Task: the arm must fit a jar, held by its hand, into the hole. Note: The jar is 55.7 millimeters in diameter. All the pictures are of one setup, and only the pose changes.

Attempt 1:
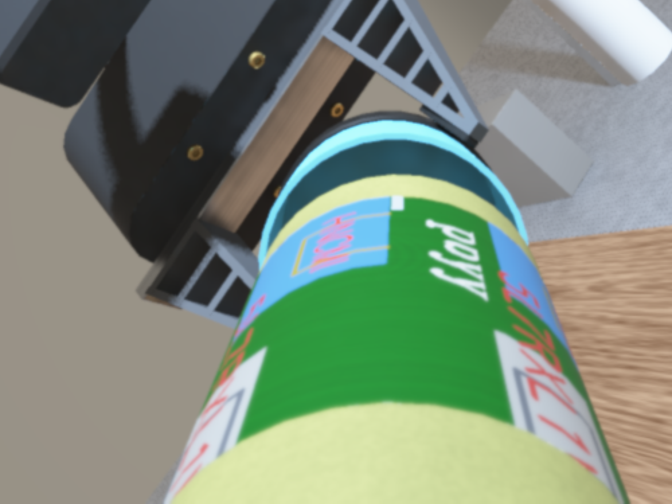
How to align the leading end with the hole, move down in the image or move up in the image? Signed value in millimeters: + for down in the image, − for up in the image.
0.1
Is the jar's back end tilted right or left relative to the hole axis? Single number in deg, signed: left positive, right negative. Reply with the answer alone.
2
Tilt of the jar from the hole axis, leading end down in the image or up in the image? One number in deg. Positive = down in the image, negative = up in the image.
-9
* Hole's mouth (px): [395, 268]
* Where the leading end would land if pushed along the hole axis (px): [394, 267]

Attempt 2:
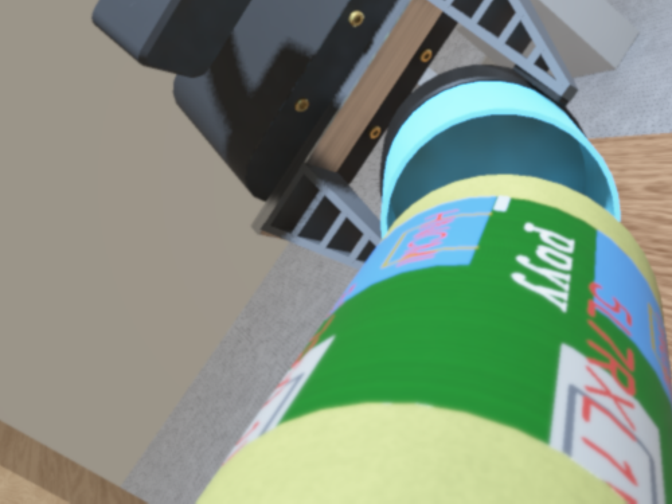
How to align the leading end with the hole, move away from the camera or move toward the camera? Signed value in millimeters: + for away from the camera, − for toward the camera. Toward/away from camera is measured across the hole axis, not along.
7.1
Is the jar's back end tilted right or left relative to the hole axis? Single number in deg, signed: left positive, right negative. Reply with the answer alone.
13
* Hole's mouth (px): [500, 225]
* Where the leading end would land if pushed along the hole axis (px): [480, 204]

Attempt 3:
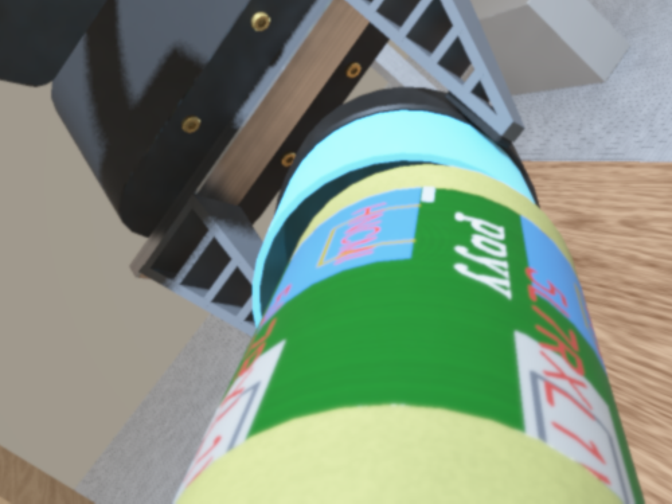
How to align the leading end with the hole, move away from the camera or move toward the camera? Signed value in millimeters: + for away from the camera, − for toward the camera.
4.1
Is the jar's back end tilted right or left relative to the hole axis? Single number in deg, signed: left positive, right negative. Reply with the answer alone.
4
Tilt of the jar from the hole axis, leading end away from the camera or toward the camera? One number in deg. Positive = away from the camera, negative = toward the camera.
-1
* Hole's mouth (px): [408, 303]
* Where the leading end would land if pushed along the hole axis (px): [431, 283]

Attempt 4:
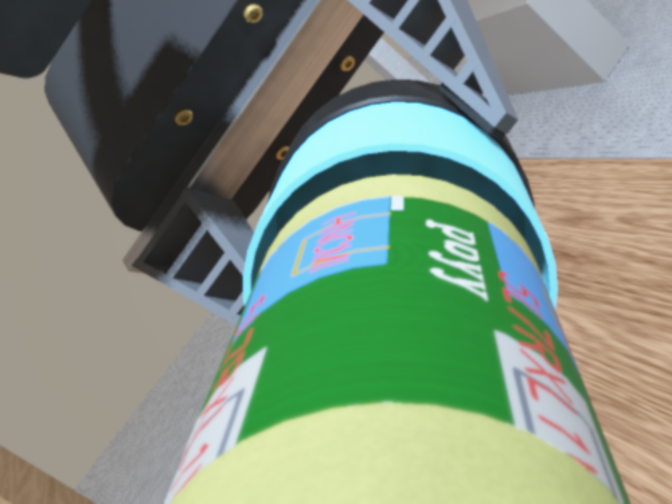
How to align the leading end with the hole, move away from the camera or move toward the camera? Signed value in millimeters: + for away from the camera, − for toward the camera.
0.0
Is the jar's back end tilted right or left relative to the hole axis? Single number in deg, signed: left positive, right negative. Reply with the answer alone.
0
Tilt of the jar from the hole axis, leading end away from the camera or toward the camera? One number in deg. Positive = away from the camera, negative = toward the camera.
0
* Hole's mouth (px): [399, 295]
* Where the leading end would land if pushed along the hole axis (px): [399, 295]

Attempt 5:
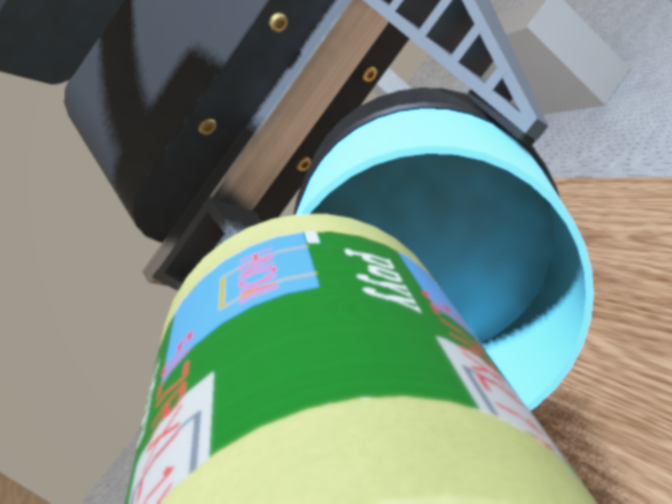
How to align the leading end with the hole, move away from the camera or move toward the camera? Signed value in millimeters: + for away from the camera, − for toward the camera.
-10.0
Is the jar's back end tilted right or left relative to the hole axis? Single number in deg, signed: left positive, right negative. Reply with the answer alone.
-11
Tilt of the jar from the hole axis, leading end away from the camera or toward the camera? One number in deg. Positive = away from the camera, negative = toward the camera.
5
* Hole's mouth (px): [433, 301]
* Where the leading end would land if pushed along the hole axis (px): [311, 337]
